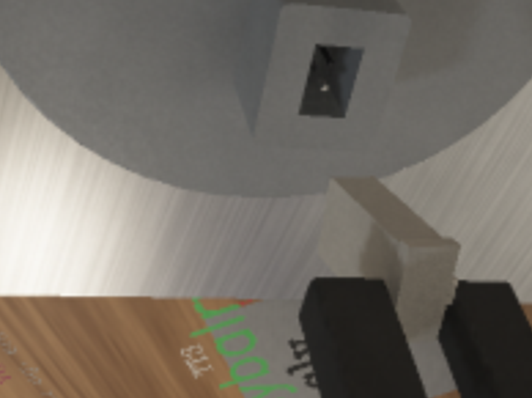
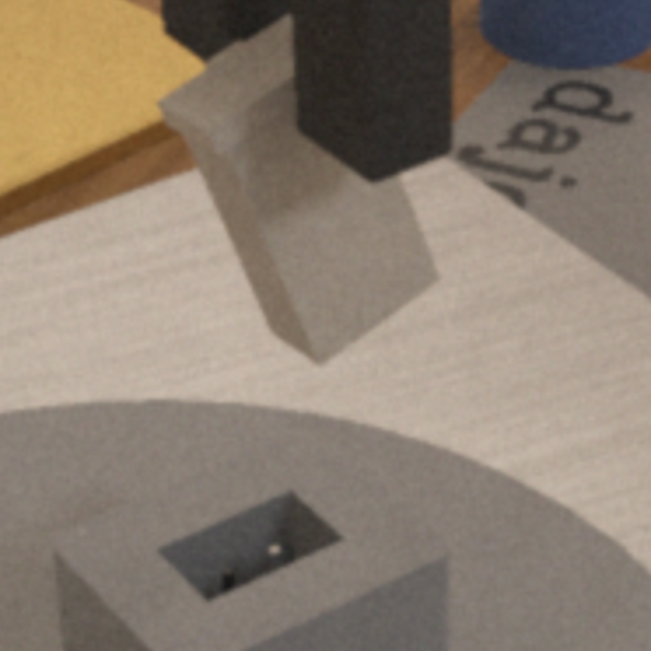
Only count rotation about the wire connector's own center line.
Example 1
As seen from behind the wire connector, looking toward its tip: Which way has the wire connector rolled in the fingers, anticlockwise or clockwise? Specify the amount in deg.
anticlockwise, 1°

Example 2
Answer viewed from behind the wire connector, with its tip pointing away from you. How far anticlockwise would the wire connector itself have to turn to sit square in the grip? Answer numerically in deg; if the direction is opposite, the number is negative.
-1

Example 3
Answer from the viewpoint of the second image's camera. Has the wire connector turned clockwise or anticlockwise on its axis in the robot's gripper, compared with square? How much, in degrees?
anticlockwise, 1°

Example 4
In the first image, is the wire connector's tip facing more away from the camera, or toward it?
away

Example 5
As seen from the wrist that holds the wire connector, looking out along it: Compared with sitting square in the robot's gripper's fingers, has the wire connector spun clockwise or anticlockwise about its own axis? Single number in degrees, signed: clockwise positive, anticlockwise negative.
-1
